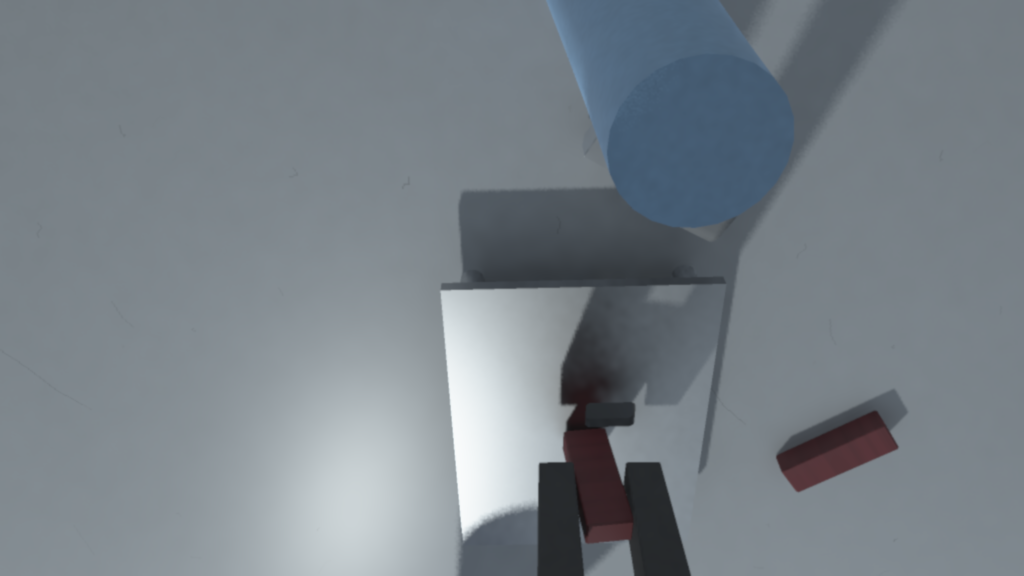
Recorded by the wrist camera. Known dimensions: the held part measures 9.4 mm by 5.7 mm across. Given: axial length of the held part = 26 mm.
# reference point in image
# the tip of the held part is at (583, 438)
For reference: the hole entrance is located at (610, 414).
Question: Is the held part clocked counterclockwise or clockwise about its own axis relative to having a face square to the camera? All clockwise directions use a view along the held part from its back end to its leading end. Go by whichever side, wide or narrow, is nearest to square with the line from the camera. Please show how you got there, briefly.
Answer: Across its leading end, its midline runs from (564, 439) to (602, 436)
Square to the camera, that would run from (564, 443) to (602, 433)
So it's rolled about 14° clockwise
Answer: clockwise
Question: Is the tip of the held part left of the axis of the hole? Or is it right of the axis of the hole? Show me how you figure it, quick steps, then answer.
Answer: Leading end at (583, 438), hole at (610, 414)
Gap along the axis ≈ 0.6 mm
Pushed straight in, it lands at (583, 436)
Its miss has a component of 29.5 px left
Scale that way ≈ 4.56 px/mm
Offset = 29.5 / 4.56 = 6.5 mm
Answer: left
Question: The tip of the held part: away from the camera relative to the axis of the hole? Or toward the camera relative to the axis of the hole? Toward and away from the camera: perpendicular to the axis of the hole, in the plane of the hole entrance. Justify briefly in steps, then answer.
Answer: Leading end at (583, 438), hole at (610, 414)
Gap along the axis ≈ 0.6 mm
Pushed straight in, it lands at (583, 436)
Its miss has a component of 17.9 px away from the camera
Scale that way ≈ 3.35 px/mm
Offset = 17.9 / 3.35 = 5.3 mm
Answer: away
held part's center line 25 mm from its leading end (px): (608, 528)
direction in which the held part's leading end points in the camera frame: [-0.12, -0.54, 0.83]
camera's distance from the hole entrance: 17.3 cm
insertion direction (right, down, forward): [0.00, -0.55, 0.84]
